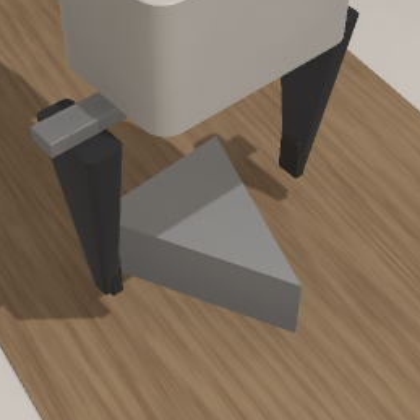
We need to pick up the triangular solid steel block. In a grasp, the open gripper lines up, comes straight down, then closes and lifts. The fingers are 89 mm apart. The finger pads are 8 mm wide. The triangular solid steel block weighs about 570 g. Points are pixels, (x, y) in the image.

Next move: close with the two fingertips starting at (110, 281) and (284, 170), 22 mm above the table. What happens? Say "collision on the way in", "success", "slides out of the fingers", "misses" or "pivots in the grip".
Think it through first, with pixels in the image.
Way in: clear.
The fingers overlap it by 7 mm from their tips.
Width at the pads: 46 mm
Once gripped, the pads press on it about 25° from head-on.
Weight: about 570 g
Center of mass: (201, 233), 1 mm horizontally from the middle of where it's gripped
The pads can hold that.
Answer: success
